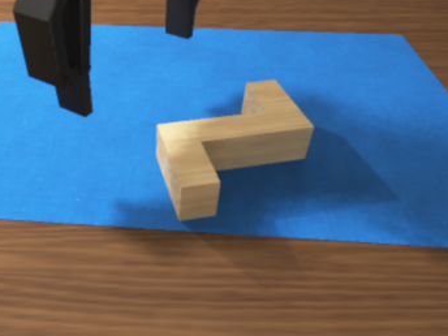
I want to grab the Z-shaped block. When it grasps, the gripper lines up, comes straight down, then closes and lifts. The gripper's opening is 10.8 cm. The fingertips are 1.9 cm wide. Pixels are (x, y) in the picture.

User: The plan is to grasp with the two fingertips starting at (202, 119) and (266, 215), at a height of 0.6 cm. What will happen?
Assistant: It's held firmly, and lifts cleanly.
